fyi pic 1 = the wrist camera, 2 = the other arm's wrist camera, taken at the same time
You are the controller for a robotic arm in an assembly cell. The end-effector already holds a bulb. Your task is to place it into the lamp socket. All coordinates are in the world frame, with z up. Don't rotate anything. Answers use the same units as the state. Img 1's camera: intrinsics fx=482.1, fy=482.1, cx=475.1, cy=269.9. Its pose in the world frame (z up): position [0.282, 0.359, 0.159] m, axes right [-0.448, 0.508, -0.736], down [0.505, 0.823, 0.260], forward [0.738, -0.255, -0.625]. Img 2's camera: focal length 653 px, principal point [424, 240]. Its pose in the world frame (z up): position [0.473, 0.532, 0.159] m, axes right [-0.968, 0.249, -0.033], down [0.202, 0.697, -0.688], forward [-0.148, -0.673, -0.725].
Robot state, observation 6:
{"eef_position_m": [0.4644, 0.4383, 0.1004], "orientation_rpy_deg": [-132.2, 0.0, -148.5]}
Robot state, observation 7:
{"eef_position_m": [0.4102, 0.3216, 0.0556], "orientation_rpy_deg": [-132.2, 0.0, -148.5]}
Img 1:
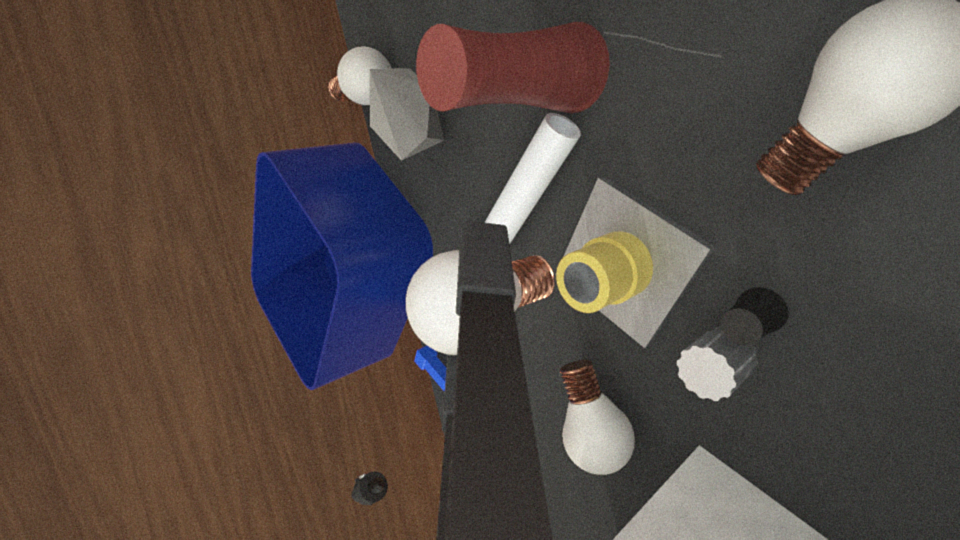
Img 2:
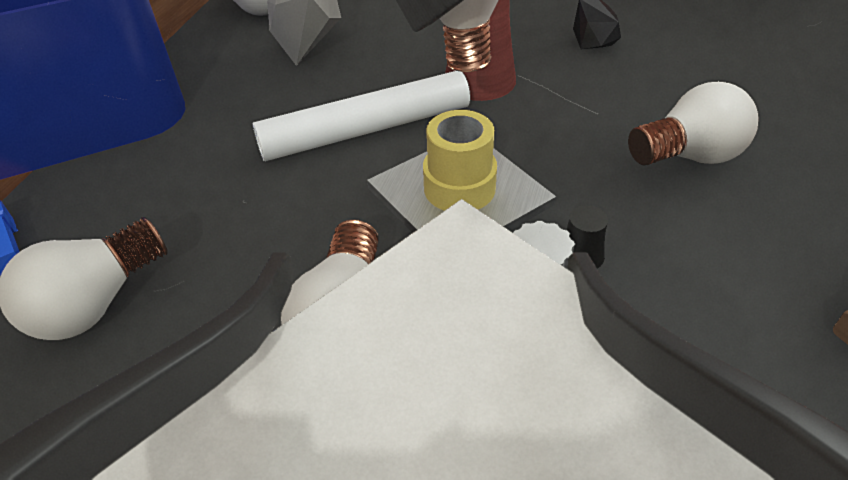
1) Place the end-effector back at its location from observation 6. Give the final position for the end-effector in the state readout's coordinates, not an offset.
[0.4644, 0.4383, 0.1004]
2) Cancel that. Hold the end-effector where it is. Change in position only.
[0.0000, 0.0000, 0.0000]
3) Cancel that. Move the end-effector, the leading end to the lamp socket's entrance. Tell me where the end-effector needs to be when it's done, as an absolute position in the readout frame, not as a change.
[0.4157, 0.3294, 0.0315]
